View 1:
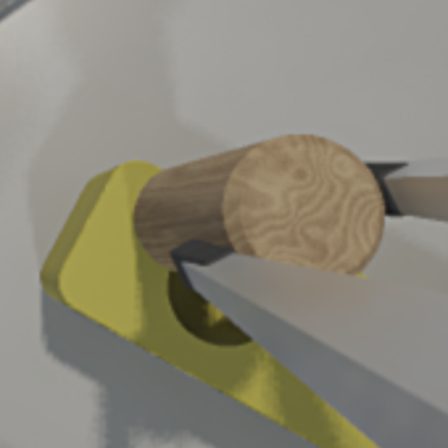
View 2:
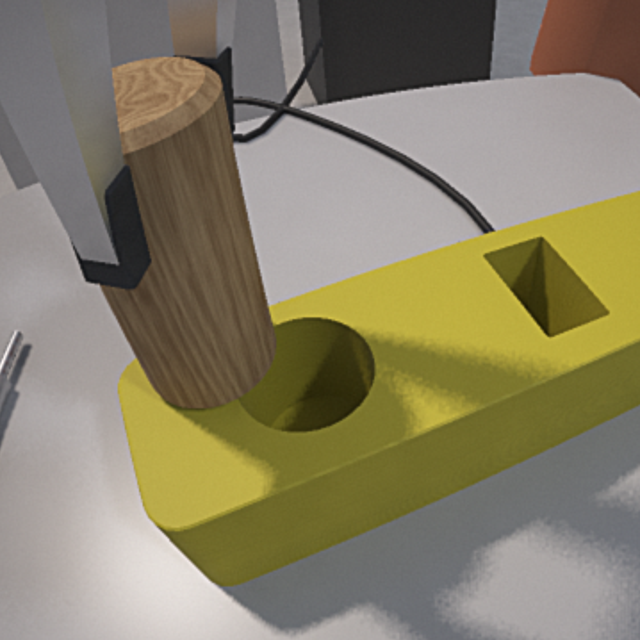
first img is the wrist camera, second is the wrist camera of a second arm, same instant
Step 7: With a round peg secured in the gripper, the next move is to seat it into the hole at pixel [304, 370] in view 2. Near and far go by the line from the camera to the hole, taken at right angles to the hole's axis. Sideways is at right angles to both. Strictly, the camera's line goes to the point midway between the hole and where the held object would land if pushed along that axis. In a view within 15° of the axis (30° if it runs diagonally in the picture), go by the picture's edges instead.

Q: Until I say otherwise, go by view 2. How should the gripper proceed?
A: Move the round peg 16.3 mm right and 10.5 mm toward the camera. Then push it straight in.

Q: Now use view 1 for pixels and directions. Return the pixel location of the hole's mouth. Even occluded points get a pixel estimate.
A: (223, 290)

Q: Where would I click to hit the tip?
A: (186, 218)

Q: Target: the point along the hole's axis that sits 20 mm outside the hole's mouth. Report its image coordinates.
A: (260, 295)

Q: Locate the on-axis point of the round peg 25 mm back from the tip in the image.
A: (227, 216)

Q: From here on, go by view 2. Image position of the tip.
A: (212, 357)

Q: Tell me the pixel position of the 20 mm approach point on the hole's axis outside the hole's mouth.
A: (287, 299)

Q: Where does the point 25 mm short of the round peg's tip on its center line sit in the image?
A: (178, 267)

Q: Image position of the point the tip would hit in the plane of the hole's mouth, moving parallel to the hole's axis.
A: (212, 358)

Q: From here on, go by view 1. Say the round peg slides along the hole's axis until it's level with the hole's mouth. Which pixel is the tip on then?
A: (185, 219)
